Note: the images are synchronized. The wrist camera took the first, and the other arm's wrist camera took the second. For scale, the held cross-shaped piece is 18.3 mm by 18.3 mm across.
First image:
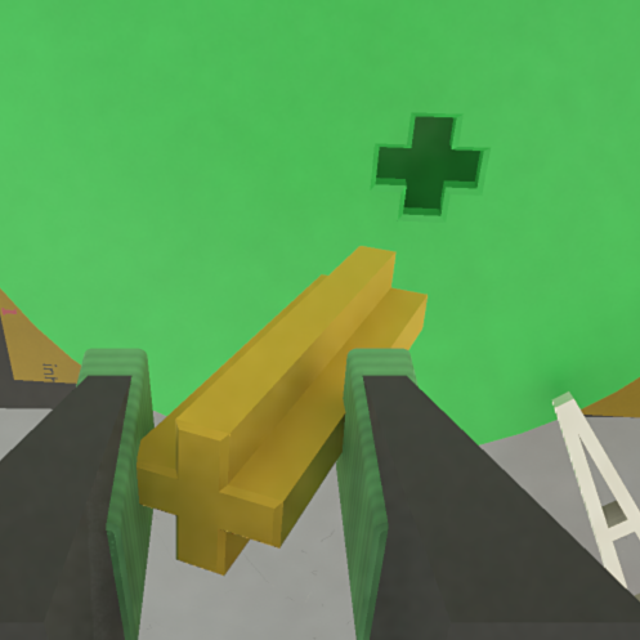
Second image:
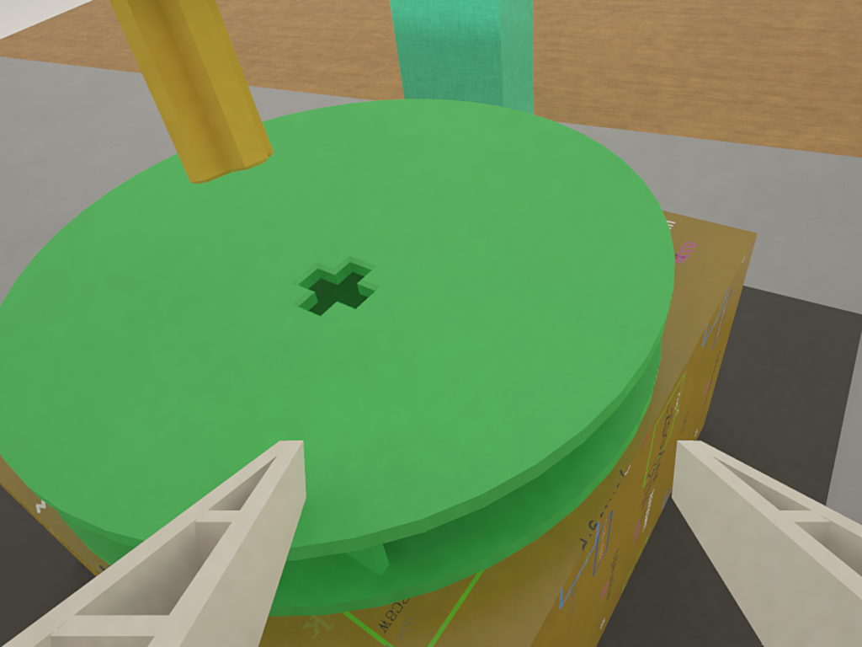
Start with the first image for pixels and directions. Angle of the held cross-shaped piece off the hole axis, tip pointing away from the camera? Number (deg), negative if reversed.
13
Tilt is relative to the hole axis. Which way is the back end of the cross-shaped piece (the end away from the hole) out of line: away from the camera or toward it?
Toward it
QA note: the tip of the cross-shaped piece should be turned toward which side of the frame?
Left
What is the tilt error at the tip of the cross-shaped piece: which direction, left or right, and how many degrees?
Right, 16°
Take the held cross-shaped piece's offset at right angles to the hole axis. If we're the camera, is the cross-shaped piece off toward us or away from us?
away from us
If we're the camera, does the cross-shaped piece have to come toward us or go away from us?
toward us
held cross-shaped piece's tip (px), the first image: (372, 299)
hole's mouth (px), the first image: (429, 169)
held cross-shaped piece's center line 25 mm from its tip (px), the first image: (323, 357)
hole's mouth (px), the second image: (335, 284)
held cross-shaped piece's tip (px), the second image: (234, 169)
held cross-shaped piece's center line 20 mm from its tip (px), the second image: (194, 74)
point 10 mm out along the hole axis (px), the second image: (326, 253)
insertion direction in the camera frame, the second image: [0.12, 0.73, 0.68]
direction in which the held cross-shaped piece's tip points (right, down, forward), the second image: [0.28, 0.88, 0.39]
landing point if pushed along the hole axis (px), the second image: (279, 292)
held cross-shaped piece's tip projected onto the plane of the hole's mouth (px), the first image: (368, 211)
